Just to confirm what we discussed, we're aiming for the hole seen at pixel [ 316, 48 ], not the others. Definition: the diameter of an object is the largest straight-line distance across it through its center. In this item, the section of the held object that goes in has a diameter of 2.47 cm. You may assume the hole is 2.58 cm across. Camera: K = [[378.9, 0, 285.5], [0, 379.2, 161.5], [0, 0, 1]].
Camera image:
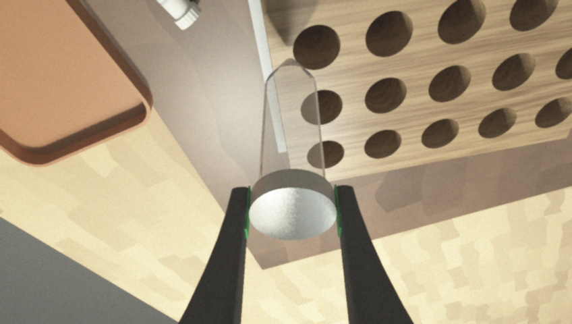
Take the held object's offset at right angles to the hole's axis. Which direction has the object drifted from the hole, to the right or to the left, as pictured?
It has drifted to the left.
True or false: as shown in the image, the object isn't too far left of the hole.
False
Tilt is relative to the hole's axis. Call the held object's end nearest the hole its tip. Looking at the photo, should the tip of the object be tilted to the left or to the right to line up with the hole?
To the left.
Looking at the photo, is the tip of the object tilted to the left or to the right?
To the right.
